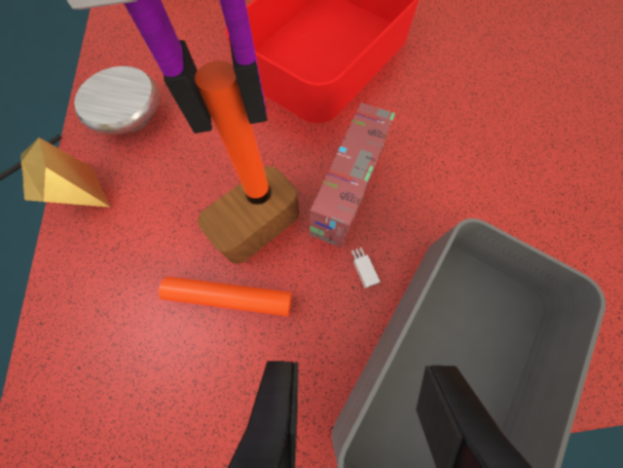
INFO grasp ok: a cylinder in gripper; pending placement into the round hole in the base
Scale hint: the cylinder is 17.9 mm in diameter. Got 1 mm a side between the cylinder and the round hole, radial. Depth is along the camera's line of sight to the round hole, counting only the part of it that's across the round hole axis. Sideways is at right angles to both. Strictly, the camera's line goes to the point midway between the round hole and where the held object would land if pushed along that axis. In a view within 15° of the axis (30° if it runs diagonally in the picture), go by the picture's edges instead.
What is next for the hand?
It's lined up and straight, so slide it straight in.
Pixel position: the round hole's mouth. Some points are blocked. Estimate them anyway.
[258, 192]
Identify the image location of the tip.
[256, 187]
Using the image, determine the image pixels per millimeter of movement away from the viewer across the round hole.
1.1
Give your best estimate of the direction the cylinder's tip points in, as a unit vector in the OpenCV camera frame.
[0.02, 0.38, 0.93]
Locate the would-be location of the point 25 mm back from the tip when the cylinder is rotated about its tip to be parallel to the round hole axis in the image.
[249, 169]
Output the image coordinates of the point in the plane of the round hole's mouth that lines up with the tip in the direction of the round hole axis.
[258, 192]
